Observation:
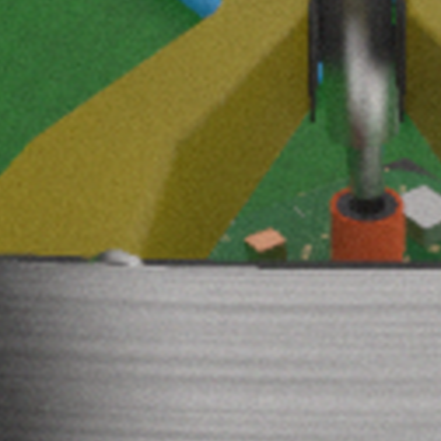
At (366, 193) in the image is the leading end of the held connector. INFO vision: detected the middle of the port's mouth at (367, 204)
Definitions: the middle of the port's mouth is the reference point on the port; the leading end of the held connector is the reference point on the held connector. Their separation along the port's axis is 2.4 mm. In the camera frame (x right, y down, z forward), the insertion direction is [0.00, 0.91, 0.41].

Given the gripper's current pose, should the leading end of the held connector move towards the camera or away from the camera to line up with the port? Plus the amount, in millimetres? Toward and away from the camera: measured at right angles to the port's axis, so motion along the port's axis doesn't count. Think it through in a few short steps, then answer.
Leading end at (366, 193), port at (367, 204)
Gap along the axis ≈ 2.4 mm
Pushed straight in, it lands at (366, 206)
Its miss has a component of 2.1 px towards the camera
Scale that way ≈ 3.58 px/mm
Offset = 2.1 / 3.58 = 0.6 mm
So: Away, 0.6 mm
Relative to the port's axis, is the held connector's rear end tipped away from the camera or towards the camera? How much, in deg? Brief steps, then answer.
Leading end at (366, 193)
30 mm back along its center line: (355, 10)
If it were straight, that would be at (367, 11)
The difference has a component of 1.0 px away from the camera
At about 2.81 px/mm, that's 1.0 / 2.81 = 0.4 mm
Its rear end leans asin(0.4 / 30) = 1° that way, so its leading end points towards the camera
So: Away, 1 degree
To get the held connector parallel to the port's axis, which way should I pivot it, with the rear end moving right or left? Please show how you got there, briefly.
Leading end at (366, 193)
30 mm back along its center line: (355, 10)
If it were straight, that would be at (367, 11)
The difference has a component of 12.1 px left
At about 7.19 px/mm, that's 12.1 / 7.19 = 1.7 mm
Its rear end leans asin(1.7 / 30) = 3° that way, so its leading end points right
So: Right
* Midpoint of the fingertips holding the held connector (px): (356, 11)
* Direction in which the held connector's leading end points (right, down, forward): [0.06, 0.92, 0.40]
